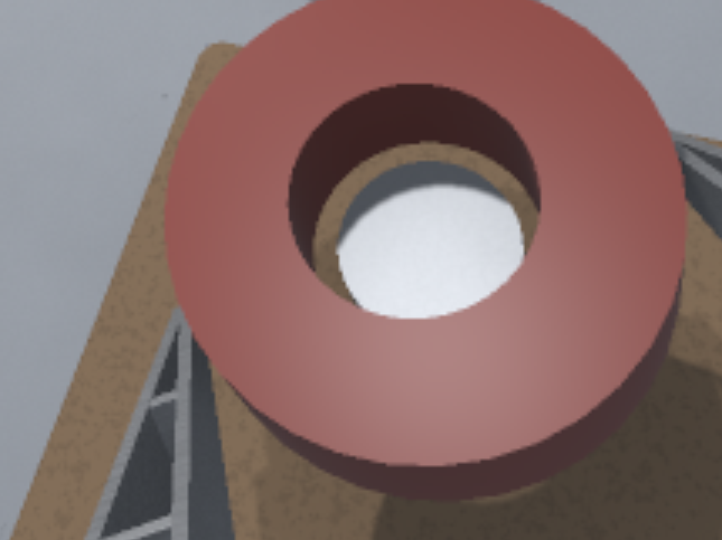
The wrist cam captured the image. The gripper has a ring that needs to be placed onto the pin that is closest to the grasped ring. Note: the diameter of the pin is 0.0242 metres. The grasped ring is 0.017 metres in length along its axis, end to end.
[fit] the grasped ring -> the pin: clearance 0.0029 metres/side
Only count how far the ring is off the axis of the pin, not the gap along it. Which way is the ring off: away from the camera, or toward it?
toward
